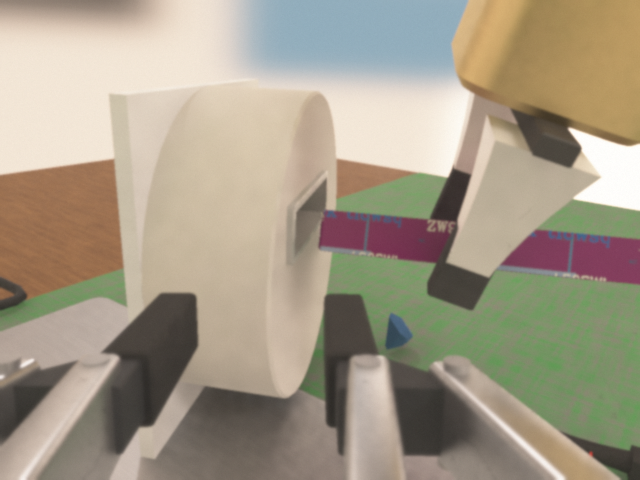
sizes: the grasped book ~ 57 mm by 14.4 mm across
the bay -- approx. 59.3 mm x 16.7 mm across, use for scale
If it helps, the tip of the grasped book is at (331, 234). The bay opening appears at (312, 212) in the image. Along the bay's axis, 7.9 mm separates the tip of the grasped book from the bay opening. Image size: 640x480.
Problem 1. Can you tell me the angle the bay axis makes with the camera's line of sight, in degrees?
79°

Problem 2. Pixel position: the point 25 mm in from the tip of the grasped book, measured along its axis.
(393, 240)

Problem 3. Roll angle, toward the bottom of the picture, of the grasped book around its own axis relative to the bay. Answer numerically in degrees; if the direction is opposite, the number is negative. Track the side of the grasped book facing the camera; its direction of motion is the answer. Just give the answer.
-21

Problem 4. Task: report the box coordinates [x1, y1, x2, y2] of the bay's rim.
[294, 176, 327, 257]

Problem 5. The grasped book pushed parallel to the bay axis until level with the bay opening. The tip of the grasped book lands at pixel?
(311, 232)

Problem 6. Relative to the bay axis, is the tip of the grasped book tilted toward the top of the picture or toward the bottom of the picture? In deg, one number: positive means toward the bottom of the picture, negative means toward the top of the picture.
0

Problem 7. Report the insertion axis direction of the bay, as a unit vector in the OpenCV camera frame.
[-0.98, -0.10, 0.17]

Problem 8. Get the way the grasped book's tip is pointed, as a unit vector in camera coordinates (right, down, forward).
[-0.98, -0.10, 0.17]

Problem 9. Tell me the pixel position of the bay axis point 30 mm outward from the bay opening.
(388, 219)

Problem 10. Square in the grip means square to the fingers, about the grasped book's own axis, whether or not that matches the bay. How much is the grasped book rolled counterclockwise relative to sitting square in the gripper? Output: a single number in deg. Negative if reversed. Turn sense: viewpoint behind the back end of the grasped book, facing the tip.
-30
